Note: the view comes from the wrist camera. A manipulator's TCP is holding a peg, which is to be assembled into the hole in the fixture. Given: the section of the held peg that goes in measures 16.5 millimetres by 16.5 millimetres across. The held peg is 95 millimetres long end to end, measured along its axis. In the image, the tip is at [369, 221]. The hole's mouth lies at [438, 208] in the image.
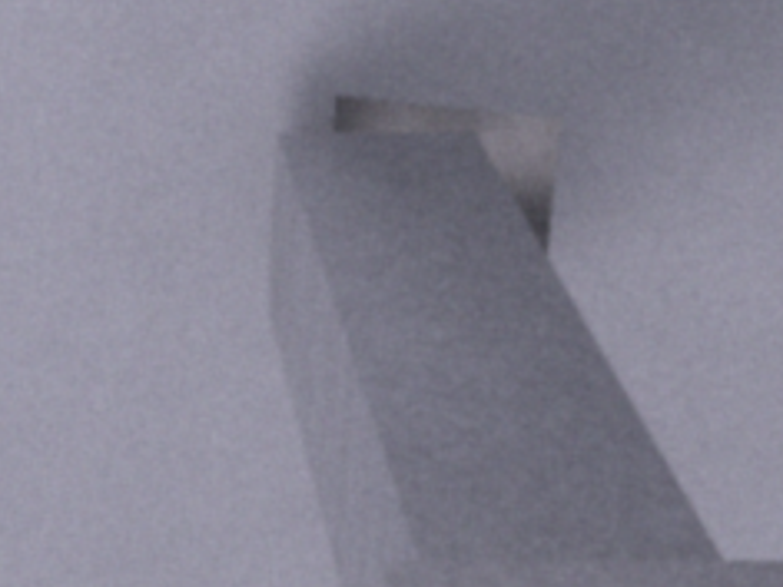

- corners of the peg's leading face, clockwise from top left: [276, 131], [474, 131], [458, 308], [267, 308]
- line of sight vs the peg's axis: 27°
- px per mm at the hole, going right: 11.9
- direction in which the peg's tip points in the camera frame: [0.00, -0.36, 0.93]
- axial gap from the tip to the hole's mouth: 5 mm
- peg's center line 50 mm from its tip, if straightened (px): [260, 532]
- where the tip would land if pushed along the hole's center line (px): [376, 199]
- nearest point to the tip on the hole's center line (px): [432, 231]
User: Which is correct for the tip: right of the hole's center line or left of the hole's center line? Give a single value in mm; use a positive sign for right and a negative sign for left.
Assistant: -5
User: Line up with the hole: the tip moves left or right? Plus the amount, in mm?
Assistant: right, 5 mm
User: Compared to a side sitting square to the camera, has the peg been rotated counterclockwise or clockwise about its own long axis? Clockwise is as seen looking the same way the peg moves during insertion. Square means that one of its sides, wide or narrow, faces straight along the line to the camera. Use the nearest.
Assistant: clockwise
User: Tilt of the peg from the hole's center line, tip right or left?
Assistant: left
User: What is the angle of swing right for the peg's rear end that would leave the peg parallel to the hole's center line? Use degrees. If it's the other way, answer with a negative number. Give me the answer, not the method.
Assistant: -17
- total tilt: 17°
